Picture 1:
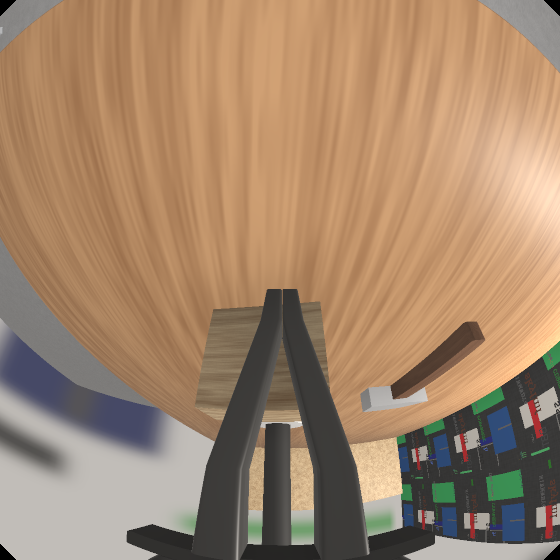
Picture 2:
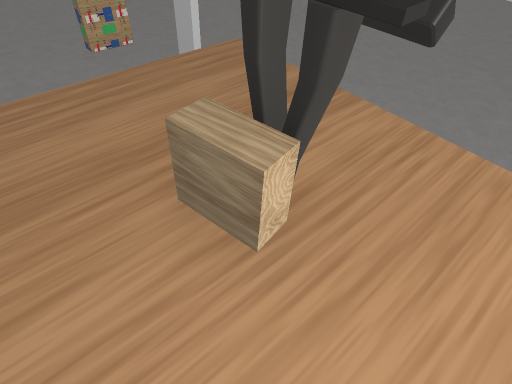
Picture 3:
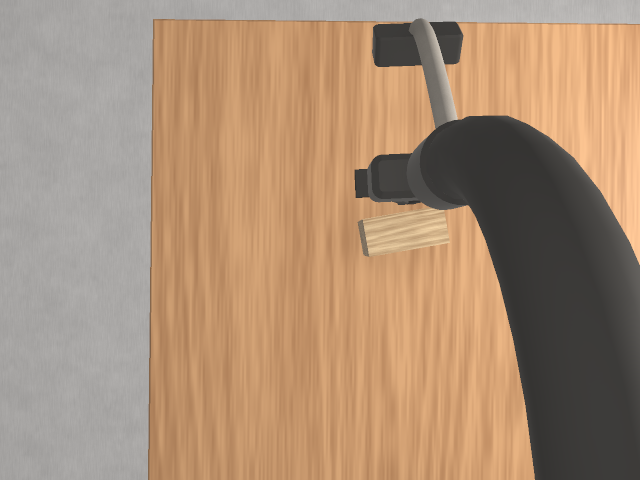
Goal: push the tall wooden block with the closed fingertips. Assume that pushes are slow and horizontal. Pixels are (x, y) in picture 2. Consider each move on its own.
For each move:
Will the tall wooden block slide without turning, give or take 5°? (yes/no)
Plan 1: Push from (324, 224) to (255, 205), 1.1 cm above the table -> yes
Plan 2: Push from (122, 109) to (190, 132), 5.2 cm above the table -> yes
